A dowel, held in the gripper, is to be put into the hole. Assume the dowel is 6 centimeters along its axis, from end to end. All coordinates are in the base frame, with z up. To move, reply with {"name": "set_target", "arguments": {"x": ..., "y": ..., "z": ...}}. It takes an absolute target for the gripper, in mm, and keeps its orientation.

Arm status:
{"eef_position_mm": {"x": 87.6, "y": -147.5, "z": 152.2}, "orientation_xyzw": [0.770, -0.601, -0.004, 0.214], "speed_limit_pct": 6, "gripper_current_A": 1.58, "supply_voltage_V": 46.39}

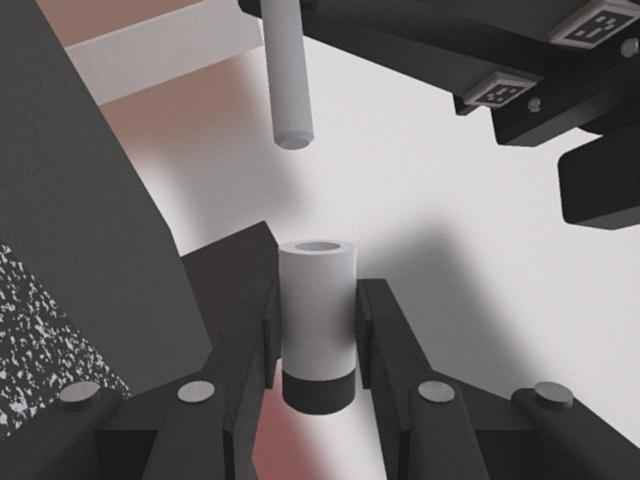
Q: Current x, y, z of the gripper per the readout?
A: {"x": 87.6, "y": -147.5, "z": 152.2}
